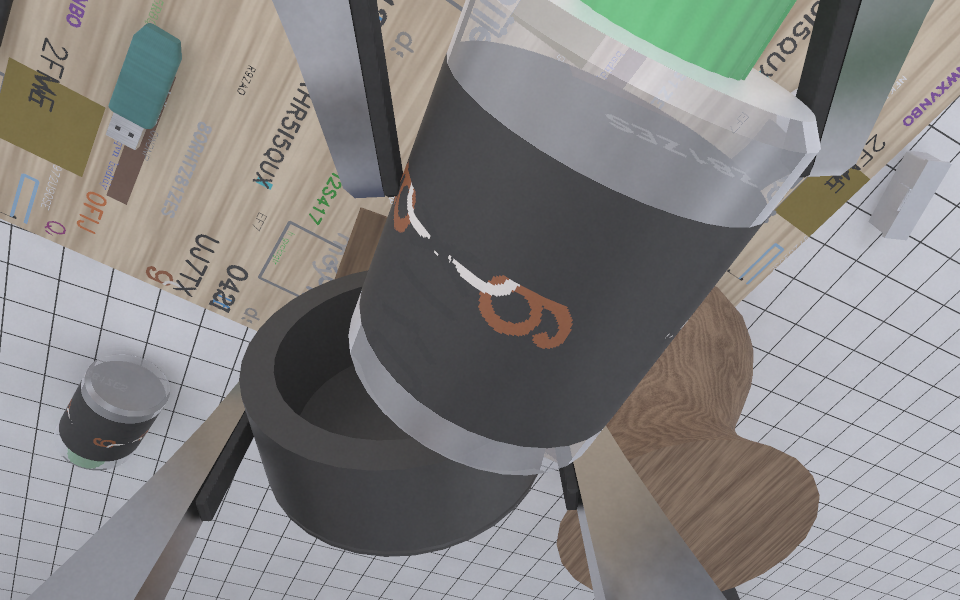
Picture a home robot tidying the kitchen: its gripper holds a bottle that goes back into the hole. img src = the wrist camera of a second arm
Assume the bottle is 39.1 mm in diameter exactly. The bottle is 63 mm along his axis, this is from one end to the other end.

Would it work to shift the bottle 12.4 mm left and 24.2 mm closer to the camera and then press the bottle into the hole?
Not yet. That move goes the wrong way. Tilt the bottle's rear end 22 deg left and 4 deg farther from the camera, pivoting on its leading end. Shift the bottle 12.4 mm left and 24.2 mm farther from the camera. Then push it straight in.
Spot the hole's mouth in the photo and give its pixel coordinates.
(399, 347)
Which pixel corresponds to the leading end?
(475, 370)
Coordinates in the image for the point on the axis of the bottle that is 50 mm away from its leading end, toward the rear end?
(655, 40)
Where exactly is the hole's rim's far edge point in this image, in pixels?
(399, 280)
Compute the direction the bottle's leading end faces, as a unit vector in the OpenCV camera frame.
[-0.38, 0.74, 0.55]
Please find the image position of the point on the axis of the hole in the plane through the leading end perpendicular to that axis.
(392, 284)
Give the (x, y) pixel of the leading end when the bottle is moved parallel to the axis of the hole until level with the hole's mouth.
(476, 436)
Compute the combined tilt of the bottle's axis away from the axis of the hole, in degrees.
22 deg
